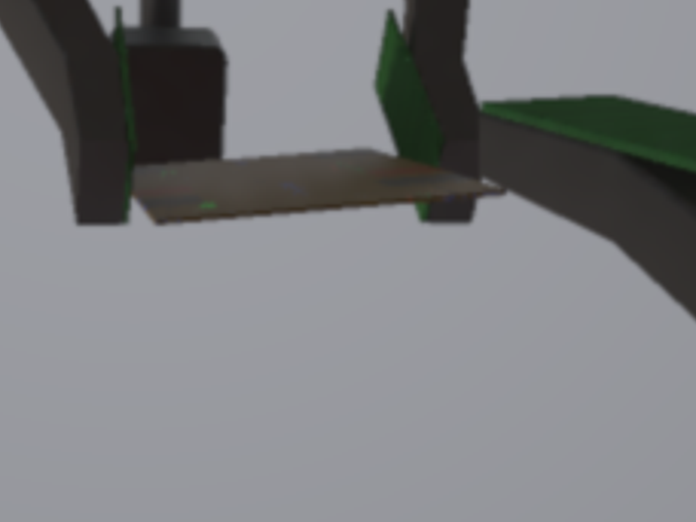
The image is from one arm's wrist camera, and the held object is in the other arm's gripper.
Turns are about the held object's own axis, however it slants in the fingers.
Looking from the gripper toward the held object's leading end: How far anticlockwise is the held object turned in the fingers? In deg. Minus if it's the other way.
-5
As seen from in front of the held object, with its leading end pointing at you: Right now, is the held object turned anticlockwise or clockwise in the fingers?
Anticlockwise
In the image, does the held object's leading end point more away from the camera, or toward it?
Toward
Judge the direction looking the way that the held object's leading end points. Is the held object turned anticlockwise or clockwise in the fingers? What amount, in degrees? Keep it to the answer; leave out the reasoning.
Clockwise, 5°
